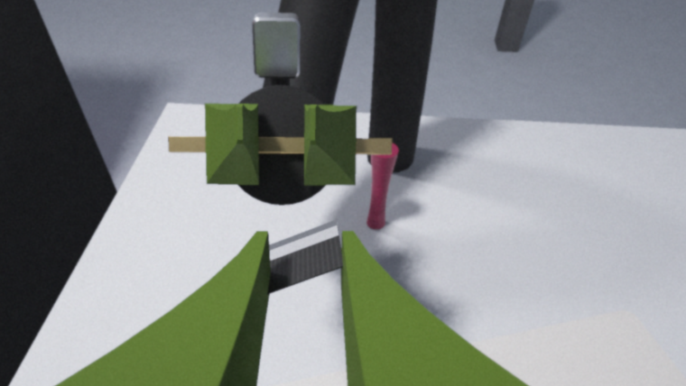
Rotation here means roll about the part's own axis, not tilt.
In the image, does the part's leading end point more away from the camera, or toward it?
Away

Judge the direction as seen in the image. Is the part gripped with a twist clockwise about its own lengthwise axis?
No
